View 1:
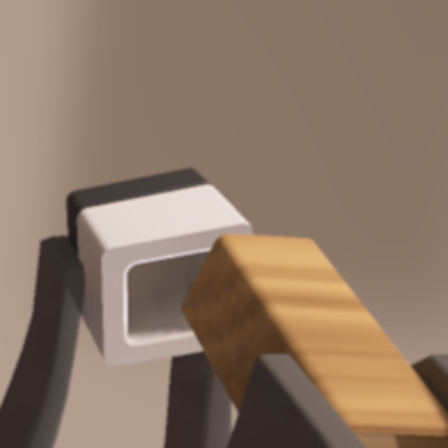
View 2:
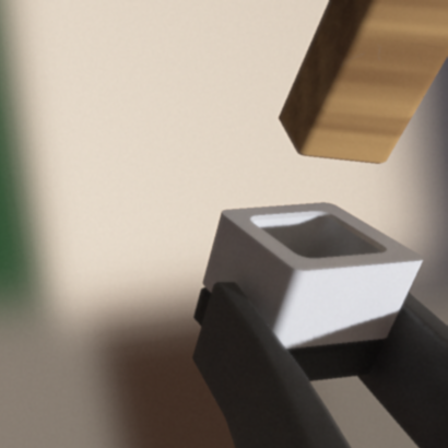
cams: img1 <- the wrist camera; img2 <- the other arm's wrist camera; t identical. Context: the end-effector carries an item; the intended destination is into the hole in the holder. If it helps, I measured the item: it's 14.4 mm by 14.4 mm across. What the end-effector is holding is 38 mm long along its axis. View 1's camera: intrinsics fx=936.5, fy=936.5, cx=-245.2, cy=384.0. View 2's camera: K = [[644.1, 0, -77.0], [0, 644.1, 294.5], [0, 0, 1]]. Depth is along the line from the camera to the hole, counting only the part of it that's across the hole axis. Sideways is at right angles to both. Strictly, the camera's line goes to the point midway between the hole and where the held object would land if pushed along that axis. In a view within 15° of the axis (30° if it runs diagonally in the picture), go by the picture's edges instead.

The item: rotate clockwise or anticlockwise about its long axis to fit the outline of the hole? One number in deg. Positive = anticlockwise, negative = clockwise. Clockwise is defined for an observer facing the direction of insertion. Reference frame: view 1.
18.0
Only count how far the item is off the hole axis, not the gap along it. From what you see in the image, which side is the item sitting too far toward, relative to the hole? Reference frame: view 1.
The right
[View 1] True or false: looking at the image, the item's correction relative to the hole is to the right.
False
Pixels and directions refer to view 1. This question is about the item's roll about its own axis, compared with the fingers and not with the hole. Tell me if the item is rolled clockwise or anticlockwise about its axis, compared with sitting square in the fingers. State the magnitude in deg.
6.4° clockwise
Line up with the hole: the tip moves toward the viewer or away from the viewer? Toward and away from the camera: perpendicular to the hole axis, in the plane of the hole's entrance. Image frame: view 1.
Away
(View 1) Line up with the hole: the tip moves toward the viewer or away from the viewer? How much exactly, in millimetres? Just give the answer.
5.8 mm away
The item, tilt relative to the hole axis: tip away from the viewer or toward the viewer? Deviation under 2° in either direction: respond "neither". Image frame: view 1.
Toward
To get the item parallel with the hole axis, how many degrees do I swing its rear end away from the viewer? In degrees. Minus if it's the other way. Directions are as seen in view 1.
-8.7
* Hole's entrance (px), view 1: (175, 298)
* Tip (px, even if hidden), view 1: (243, 275)
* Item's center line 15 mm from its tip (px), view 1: (288, 343)
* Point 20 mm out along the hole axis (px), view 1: (222, 365)
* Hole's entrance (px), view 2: (315, 233)
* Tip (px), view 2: (328, 140)
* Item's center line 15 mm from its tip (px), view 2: (371, 55)
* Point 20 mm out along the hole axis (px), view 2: (357, 116)
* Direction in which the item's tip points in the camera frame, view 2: [-0.03, 0.74, 0.67]
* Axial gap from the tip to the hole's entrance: 12.6 mm
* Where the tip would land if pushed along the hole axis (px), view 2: (305, 207)
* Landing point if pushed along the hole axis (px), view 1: (211, 237)
